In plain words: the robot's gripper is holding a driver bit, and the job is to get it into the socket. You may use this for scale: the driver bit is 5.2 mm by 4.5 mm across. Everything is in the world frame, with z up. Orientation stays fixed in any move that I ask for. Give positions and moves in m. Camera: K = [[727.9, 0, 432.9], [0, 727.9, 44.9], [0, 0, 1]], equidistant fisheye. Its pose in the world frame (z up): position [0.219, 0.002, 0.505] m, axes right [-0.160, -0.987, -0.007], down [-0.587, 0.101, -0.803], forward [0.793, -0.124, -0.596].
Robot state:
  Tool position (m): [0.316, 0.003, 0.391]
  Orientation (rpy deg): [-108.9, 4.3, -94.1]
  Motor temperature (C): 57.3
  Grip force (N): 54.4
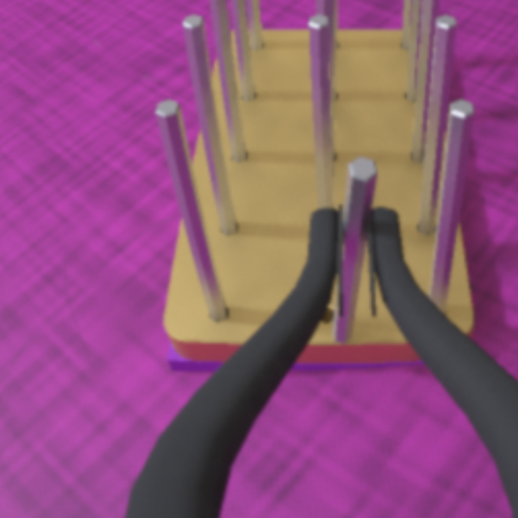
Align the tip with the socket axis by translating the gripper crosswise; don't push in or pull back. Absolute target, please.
[0.323, 0.006, 0.391]
